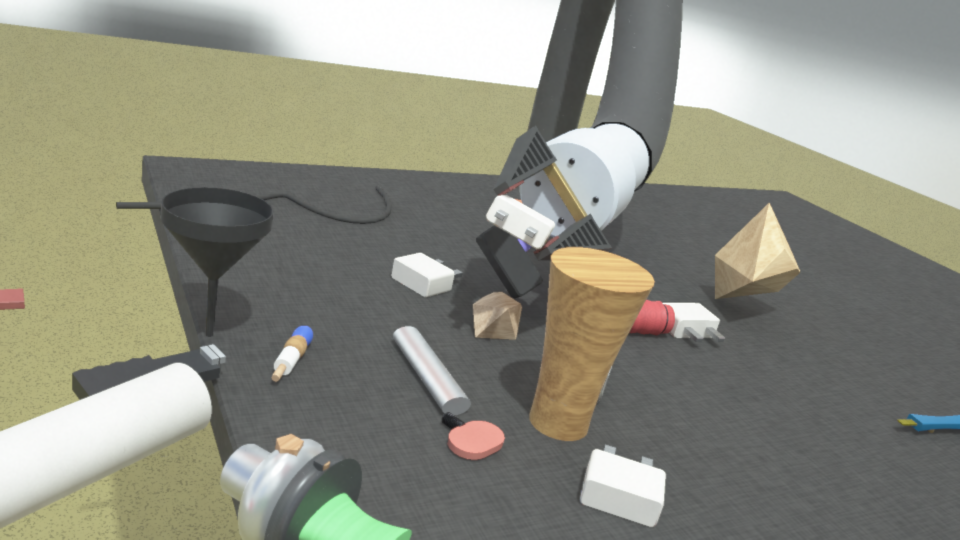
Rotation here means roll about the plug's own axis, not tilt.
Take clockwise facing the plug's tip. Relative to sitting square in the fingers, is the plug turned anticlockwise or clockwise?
anticlockwise

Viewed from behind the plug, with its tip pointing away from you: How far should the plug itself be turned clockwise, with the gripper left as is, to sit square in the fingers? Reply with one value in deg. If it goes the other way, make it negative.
-28

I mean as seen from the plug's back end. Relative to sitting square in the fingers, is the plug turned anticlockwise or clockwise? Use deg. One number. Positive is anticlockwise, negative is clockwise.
-28

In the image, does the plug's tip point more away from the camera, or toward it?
toward

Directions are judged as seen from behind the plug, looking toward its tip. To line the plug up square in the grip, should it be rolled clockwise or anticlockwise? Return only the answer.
anticlockwise
